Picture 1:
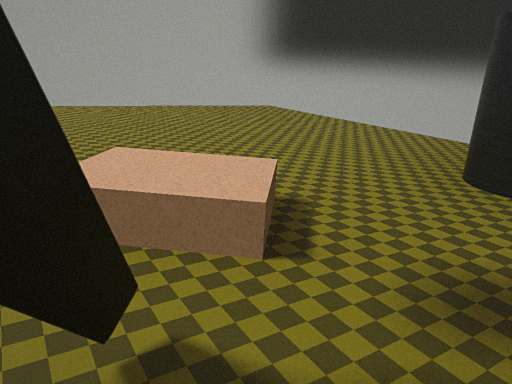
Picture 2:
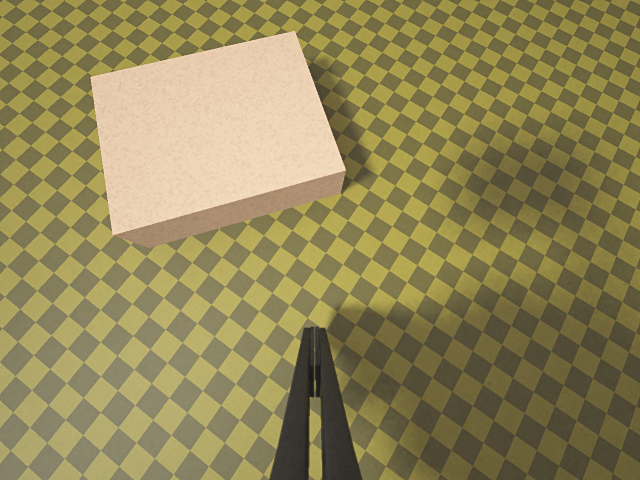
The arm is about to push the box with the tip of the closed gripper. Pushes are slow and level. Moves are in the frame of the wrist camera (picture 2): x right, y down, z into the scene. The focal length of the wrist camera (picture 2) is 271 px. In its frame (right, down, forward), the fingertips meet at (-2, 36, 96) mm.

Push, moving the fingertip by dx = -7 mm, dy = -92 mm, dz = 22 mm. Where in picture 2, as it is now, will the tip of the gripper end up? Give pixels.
(299, 111)

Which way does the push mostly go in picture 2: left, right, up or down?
up

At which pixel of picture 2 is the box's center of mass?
(222, 138)

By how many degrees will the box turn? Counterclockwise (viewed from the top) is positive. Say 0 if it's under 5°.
35

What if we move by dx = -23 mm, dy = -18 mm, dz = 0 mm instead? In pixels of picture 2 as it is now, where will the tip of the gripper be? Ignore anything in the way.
(249, 291)
